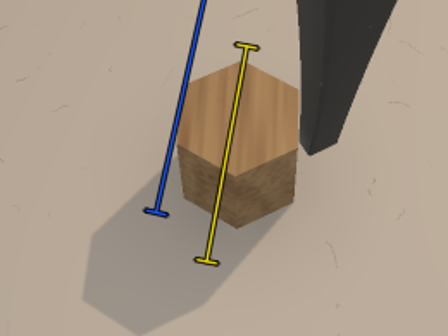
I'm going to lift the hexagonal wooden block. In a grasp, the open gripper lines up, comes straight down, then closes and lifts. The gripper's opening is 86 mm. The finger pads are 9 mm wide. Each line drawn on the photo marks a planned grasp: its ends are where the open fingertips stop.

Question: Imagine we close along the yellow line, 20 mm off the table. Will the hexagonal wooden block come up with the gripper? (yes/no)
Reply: yes
